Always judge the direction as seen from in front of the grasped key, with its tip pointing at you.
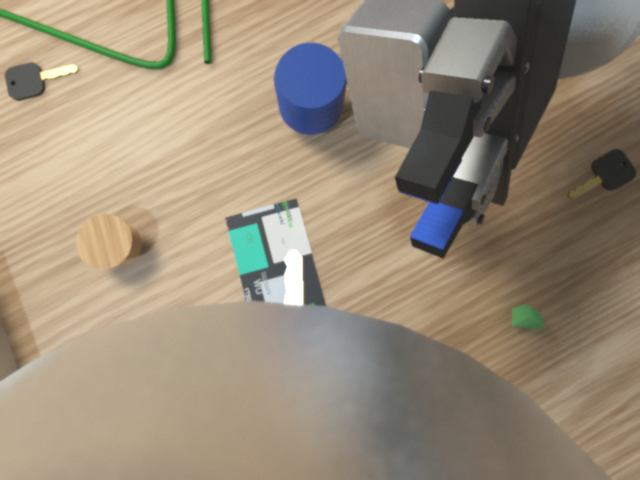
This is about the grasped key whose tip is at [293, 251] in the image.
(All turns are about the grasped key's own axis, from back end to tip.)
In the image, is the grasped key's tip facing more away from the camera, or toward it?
away
